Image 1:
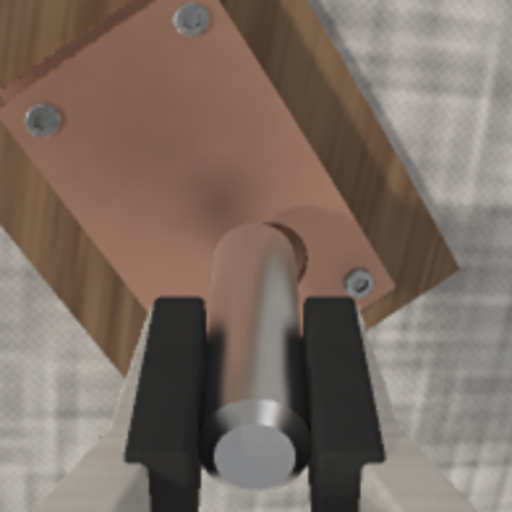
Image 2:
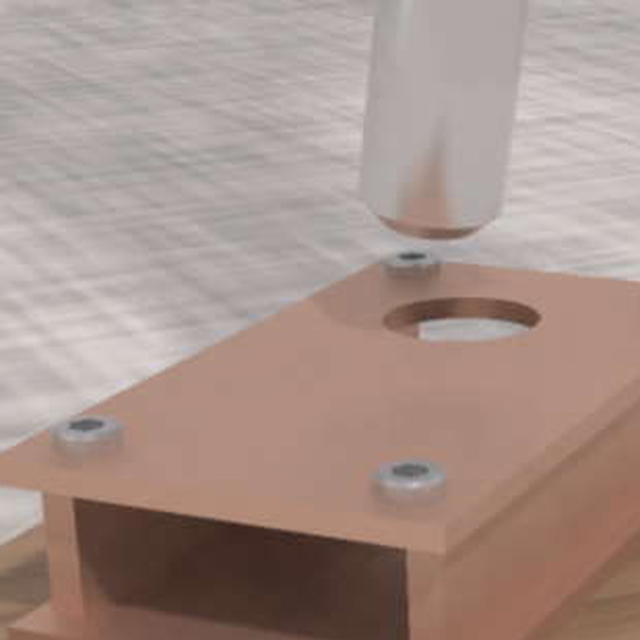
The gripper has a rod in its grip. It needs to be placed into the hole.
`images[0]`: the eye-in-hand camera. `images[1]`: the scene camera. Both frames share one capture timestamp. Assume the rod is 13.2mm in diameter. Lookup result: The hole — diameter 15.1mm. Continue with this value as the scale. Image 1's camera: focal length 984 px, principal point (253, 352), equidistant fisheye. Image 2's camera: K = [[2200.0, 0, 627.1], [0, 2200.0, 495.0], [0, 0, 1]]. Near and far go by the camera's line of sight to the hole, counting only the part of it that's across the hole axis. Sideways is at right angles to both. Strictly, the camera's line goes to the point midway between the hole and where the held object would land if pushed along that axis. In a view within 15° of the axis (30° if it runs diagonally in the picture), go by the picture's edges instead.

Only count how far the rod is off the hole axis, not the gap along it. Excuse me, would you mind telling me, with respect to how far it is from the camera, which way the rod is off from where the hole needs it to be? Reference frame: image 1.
Too near the camera
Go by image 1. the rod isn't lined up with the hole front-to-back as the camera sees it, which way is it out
forward, toward the camera
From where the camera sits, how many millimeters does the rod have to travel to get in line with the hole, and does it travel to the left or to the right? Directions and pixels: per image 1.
1.2 mm, to the right
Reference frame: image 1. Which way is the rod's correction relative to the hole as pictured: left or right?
Right
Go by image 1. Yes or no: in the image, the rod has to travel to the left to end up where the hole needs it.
No
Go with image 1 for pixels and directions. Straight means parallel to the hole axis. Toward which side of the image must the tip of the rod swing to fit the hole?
Left
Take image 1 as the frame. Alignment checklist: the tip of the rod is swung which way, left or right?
right
